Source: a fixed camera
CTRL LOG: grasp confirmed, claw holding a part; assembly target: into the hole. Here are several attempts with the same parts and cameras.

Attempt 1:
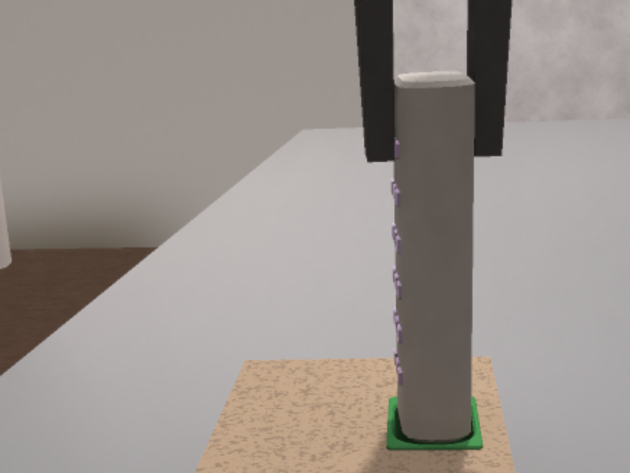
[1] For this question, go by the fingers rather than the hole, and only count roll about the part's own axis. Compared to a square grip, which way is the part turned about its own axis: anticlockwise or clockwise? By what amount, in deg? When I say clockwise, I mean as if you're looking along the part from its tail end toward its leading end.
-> 0°
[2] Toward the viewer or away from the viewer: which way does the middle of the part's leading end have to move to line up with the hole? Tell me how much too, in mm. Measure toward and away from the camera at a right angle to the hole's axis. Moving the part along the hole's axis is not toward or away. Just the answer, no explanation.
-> away, 2.4 mm
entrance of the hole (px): [433, 419]
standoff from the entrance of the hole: 0.2 mm

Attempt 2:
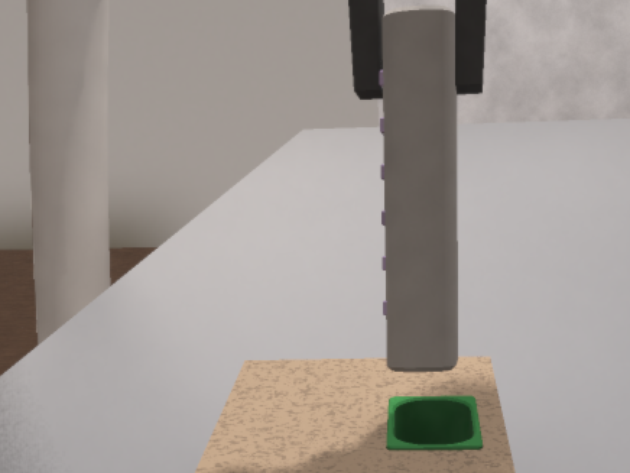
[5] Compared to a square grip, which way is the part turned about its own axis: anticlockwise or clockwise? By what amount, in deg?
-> 0°
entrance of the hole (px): [433, 419]
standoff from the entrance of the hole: 15.9 mm

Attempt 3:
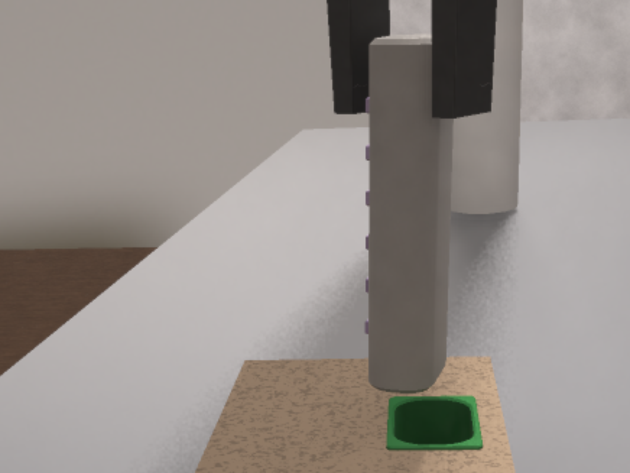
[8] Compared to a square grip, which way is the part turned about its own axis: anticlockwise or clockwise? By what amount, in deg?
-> anticlockwise, 26°
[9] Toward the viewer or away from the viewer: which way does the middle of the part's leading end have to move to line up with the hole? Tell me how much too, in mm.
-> toward, 11.5 mm
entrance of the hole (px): [433, 419]
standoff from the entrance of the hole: 9.4 mm

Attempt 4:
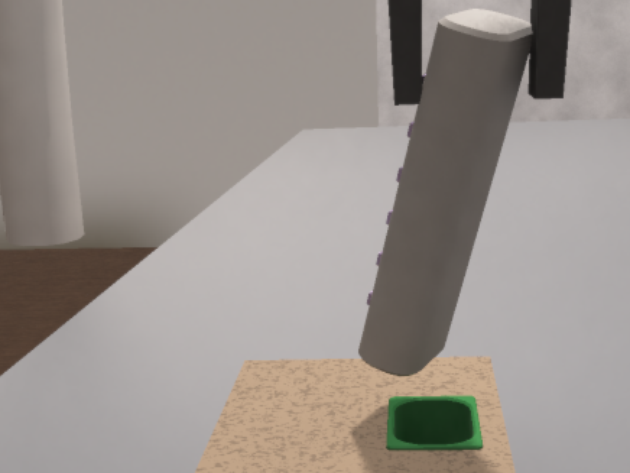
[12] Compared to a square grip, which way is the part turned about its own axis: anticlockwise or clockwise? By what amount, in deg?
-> clockwise, 23°
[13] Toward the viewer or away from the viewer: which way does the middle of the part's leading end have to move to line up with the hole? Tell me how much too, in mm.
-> toward, 11.8 mm
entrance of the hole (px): [433, 419]
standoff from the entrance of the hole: 16.5 mm

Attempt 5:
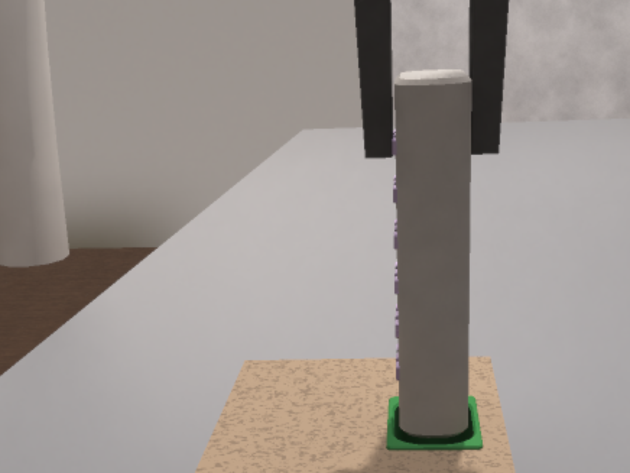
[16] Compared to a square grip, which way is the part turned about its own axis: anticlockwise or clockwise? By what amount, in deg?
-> 0°
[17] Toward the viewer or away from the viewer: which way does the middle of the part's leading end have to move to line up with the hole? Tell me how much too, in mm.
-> 0.0 mm
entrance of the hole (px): [433, 419]
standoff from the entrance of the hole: 0.6 mm

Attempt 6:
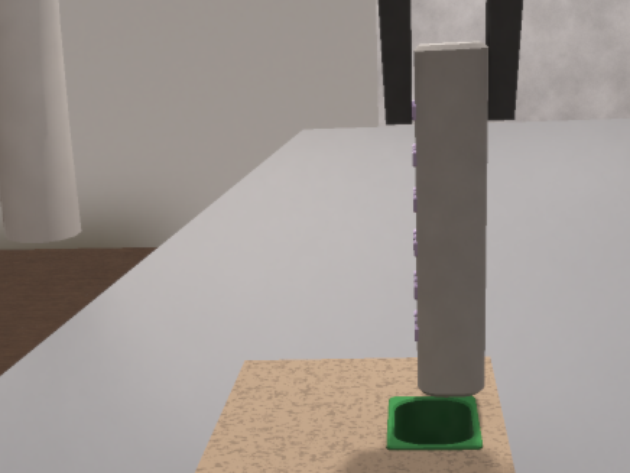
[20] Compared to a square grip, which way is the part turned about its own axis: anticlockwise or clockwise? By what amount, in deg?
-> 0°
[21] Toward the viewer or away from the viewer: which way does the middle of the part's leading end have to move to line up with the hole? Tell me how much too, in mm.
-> toward, 13.0 mm
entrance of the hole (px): [433, 419]
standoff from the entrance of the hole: 7.1 mm

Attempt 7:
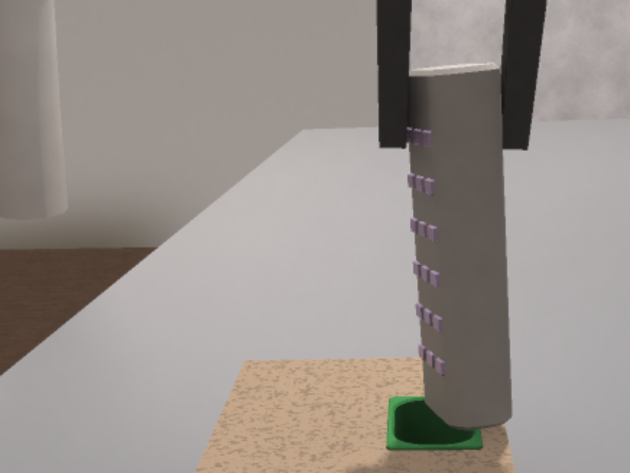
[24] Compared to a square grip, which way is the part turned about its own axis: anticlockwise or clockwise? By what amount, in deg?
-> anticlockwise, 16°
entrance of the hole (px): [433, 419]
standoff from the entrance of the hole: 2.1 mm
